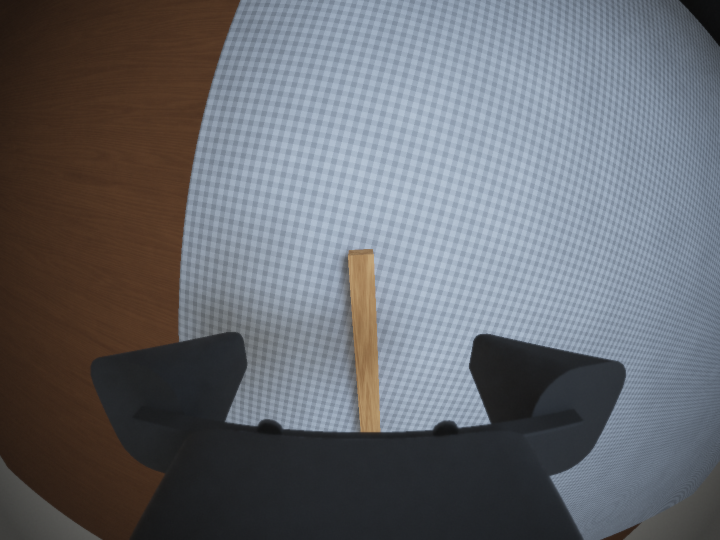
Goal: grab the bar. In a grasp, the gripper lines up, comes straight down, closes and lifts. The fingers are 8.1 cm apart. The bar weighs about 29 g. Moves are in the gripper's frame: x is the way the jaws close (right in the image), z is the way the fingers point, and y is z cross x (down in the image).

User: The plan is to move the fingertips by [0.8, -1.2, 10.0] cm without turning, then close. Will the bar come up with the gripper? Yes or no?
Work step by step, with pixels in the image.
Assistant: Open fingertips: [307, 256] and [434, 257]
Their height above the table: 2.2 cm
Way in: clear.
Between the pads: nothing. They close 0.4 cm short of it.
Answer: No

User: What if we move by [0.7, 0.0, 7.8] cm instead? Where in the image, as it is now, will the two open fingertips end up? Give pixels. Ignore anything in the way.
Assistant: [300, 284] and [438, 285]
